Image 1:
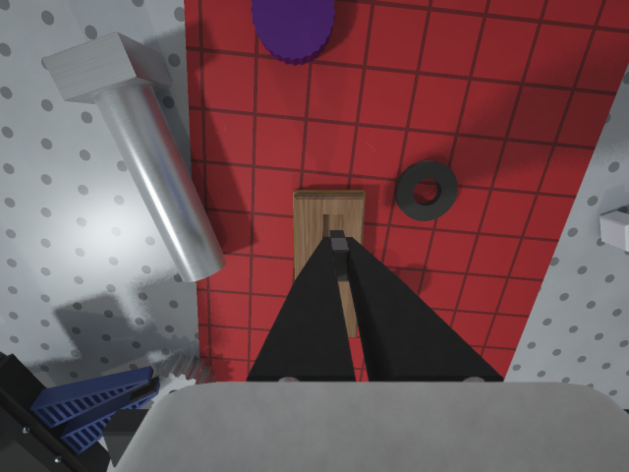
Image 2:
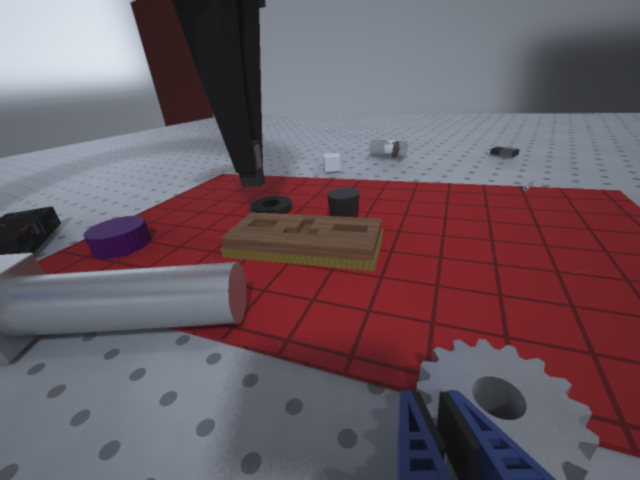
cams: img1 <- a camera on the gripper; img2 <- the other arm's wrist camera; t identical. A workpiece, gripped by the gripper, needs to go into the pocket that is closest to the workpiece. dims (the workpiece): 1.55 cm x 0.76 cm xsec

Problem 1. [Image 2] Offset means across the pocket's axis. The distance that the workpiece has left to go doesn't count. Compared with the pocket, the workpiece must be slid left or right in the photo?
Right

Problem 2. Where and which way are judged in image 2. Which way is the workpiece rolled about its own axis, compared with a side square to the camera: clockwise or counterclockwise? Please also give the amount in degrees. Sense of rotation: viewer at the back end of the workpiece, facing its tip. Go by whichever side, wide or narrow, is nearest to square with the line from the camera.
Clockwise, 30°

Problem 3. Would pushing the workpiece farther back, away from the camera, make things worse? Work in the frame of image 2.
Yes

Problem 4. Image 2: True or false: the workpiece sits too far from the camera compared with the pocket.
True
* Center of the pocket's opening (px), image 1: x=332, y=229
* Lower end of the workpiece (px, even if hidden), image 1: x=336, y=242
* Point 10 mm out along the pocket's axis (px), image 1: x=333, y=234
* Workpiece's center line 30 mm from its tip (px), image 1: x=340, y=265
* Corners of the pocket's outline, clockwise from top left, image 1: x=322, y=214, x=343, y=214, x=342, y=244, x=322, y=244
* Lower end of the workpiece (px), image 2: x=253, y=185
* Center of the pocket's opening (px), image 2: x=263, y=223
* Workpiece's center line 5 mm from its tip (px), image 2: x=252, y=178
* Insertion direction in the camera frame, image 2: [0.08, 0.88, 0.47]
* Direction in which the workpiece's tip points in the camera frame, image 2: [0.07, 0.88, 0.47]
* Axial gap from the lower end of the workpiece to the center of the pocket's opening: 30.5 mm
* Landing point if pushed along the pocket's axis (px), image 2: x=260, y=223
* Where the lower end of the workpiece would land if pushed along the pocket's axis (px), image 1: x=333, y=226

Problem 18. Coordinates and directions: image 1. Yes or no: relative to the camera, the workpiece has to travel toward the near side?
No

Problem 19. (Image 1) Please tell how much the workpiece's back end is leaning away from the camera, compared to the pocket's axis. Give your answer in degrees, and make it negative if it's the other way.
0
